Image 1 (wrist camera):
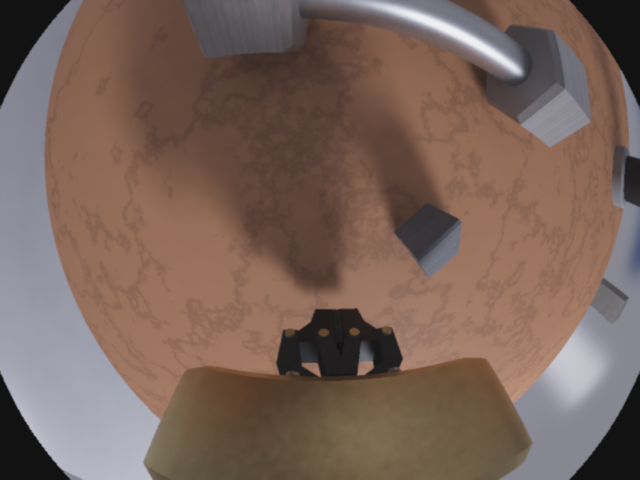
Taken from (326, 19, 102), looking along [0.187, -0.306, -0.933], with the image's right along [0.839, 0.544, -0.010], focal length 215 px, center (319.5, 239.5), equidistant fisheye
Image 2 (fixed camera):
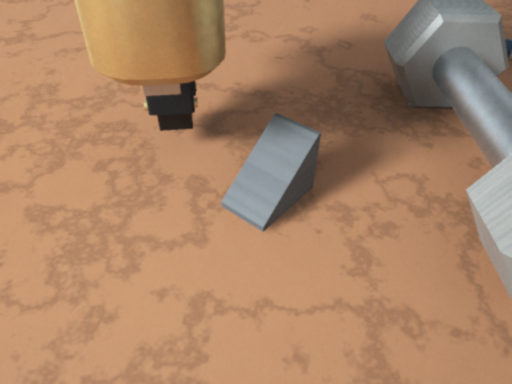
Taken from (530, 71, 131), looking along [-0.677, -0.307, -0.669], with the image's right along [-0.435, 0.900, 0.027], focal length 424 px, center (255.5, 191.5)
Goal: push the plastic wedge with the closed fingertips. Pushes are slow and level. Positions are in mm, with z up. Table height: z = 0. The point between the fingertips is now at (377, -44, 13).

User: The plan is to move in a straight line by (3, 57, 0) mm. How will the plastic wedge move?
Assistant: It slides, and turns clockwise by about 35° (seen from above).

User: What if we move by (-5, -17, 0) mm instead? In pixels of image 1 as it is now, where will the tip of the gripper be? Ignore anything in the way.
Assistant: (312, 333)

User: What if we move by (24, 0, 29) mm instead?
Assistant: (378, 374)

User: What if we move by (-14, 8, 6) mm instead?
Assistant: (322, 306)
